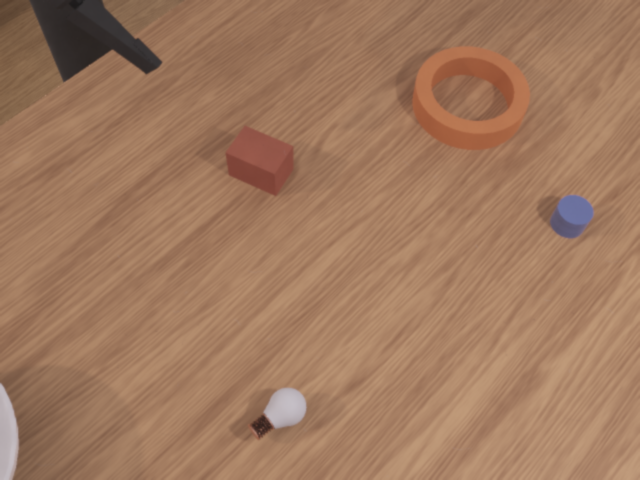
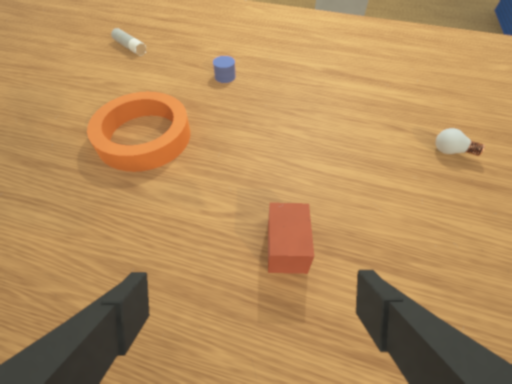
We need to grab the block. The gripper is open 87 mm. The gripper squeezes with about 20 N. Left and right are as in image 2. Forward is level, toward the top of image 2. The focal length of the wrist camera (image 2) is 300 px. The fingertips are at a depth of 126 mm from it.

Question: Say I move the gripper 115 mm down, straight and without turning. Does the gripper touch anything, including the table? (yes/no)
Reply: yes

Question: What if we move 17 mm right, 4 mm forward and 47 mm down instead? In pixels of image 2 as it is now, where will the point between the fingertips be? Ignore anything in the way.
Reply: [283, 314]

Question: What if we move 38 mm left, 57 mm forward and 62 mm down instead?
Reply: [199, 240]
